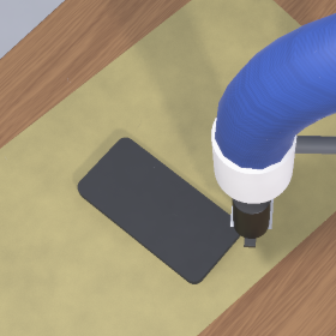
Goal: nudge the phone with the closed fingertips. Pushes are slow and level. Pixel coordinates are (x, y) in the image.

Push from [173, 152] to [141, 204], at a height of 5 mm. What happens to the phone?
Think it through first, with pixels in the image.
In the image, it goes mostly down.
The center of mass is at [159, 208].
The push's line passes left of the center of mass.
Pushing down, left of the center of mass, turns it counterclockwise.
Answer: It slides, and turns counterclockwise by about 25° (seen from above).
